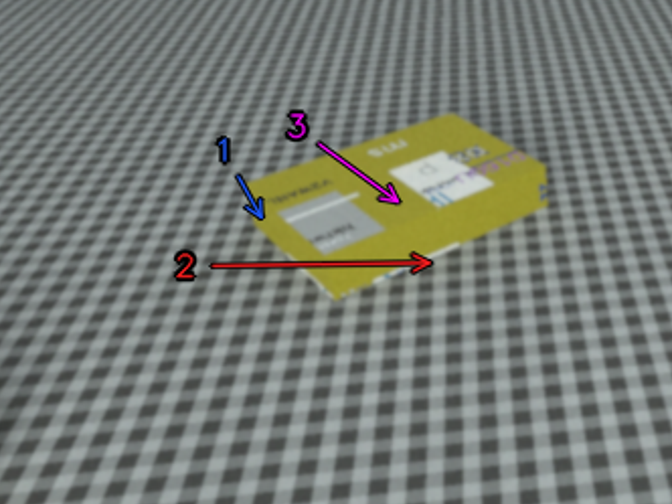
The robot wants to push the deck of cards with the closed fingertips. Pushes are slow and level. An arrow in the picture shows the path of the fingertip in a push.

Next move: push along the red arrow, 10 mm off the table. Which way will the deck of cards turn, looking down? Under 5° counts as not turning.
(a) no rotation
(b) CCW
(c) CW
b
